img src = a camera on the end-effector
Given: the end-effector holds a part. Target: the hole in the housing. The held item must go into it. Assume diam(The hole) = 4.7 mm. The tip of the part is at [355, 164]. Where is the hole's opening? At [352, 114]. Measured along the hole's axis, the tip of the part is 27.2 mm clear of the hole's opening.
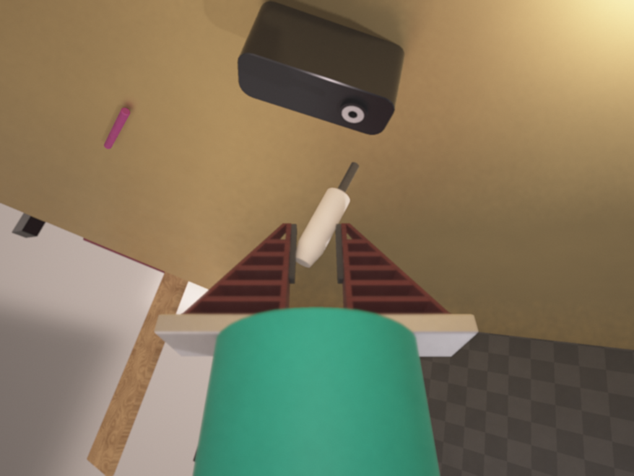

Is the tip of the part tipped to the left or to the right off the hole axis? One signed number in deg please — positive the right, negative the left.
13
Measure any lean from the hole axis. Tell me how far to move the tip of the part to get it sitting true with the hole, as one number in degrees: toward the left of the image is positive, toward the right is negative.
13°
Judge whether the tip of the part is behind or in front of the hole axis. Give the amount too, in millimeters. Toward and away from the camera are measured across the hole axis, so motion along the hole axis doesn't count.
In front, 0.7 mm
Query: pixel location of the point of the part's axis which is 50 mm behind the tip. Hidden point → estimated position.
[303, 260]
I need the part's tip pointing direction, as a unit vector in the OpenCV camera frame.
[0.44, -0.82, 0.35]
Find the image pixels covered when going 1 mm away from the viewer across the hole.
1.5
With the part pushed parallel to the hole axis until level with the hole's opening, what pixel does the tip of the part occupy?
[366, 116]
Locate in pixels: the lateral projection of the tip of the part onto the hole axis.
[341, 161]
